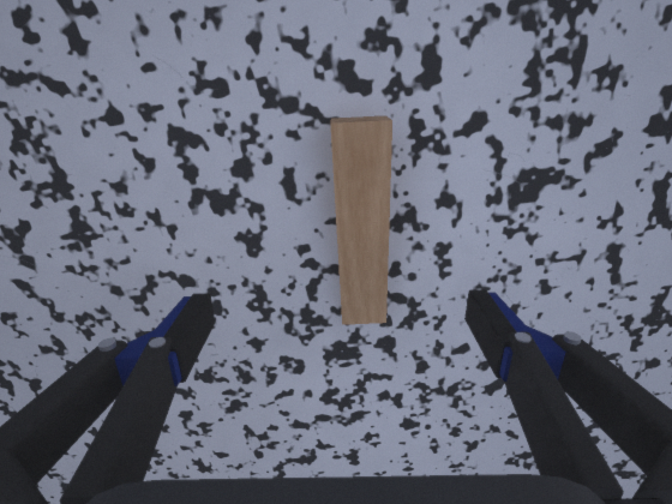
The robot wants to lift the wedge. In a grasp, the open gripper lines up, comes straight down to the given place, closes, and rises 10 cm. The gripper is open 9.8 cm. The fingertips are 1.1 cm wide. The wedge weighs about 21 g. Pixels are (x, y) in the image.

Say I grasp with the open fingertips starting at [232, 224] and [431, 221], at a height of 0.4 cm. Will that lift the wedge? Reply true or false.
true
